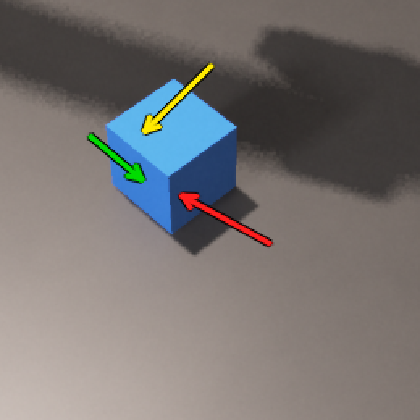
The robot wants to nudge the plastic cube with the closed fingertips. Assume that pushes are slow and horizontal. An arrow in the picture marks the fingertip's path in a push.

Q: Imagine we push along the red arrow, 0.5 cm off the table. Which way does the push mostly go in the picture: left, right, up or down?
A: left

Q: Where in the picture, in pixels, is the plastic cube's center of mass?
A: (172, 156)

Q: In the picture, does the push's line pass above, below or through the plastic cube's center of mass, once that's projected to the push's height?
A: Below it

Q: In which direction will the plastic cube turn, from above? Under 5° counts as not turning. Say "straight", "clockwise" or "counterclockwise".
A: clockwise
